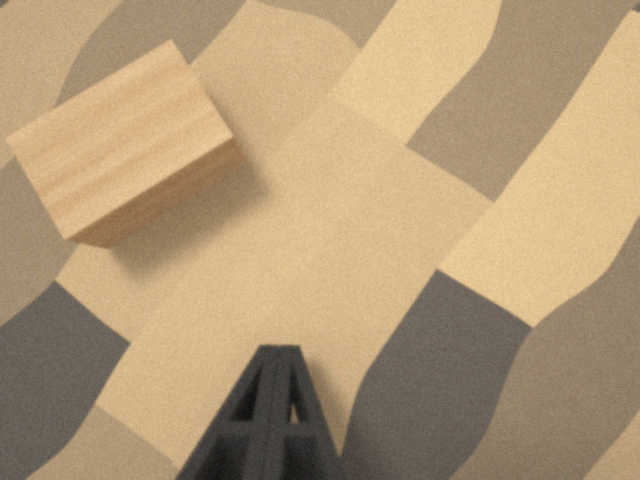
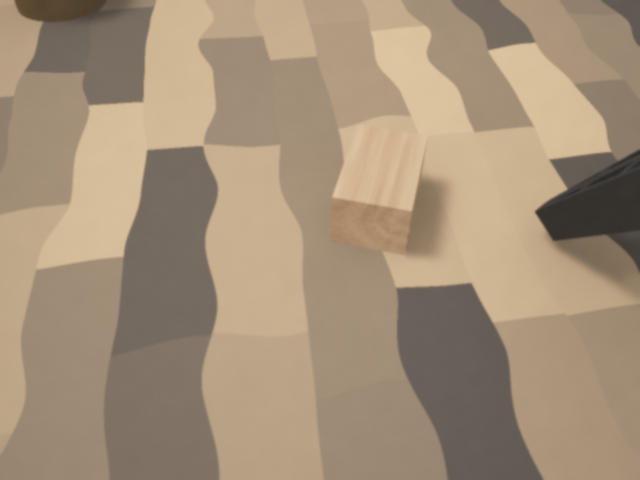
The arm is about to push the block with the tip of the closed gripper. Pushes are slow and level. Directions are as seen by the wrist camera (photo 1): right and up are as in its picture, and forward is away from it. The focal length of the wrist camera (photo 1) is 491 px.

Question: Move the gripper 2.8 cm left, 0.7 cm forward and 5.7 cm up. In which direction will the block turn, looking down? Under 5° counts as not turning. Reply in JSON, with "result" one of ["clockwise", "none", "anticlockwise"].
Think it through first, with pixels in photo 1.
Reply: The push goes from (280, 364) to (172, 134).
In photo 1, it goes mostly up.
The center of mass is at (137, 151). Projected to the push's height, it's at (142, 155).
The push's line passes right of the center of mass.
Pushing up, right of the center of mass, turns it counterclockwise.
Answer: {"result": "anticlockwise"}
